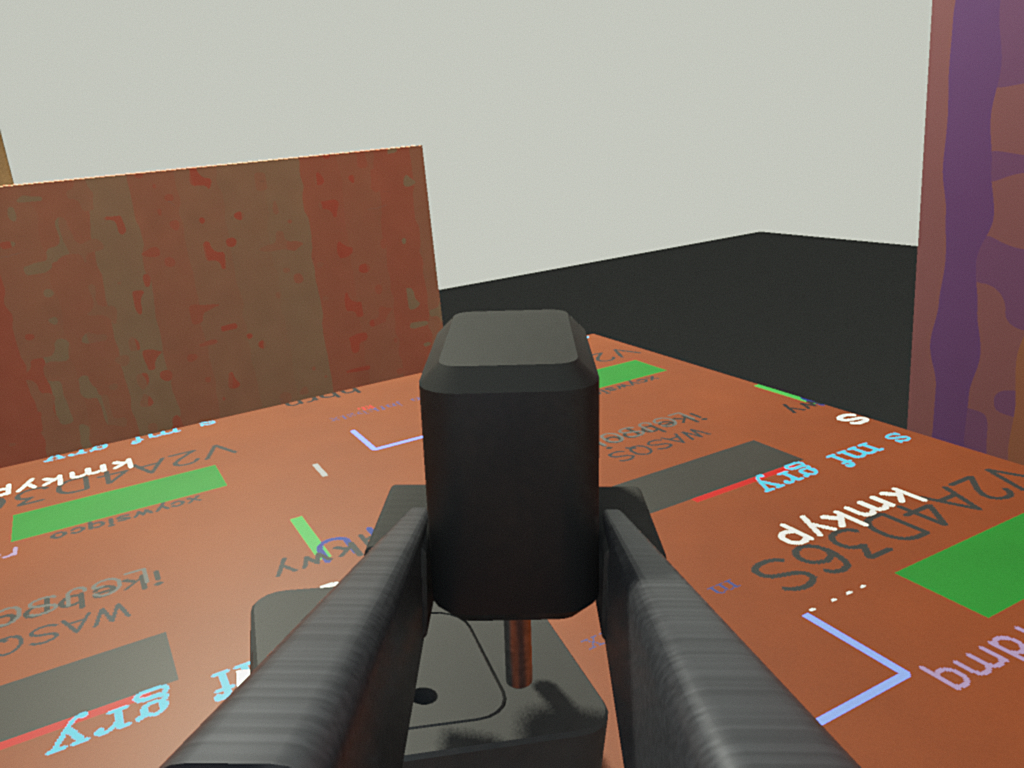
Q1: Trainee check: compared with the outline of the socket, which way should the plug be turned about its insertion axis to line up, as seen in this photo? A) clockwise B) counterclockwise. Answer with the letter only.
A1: B
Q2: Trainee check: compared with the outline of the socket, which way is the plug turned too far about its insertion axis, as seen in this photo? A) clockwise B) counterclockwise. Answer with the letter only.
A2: A
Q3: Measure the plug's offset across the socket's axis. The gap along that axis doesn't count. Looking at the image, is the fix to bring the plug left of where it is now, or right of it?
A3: The fix is to bring it left.
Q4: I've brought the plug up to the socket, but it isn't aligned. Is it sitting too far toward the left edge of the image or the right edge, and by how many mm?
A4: The right edge, 19 mm
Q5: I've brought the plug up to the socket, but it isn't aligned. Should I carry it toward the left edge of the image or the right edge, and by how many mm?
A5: The left edge, 19 mm
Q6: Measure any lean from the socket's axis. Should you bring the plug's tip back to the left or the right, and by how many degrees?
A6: The left, 7°
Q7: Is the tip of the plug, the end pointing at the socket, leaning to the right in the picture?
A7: Yes
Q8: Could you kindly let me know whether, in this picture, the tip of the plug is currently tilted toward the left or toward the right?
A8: The tip is tilted toward the right.
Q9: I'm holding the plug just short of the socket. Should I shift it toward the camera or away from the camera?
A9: I should shift it away from the camera.
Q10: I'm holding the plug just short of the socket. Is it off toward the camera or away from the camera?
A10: It's off toward the camera.
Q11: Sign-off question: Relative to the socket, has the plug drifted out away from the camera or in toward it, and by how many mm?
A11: In toward the camera, 6 mm
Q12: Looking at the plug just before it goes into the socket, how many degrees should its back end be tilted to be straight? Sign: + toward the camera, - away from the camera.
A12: -3°
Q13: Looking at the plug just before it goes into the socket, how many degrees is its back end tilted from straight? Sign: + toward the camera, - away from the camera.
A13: +3°
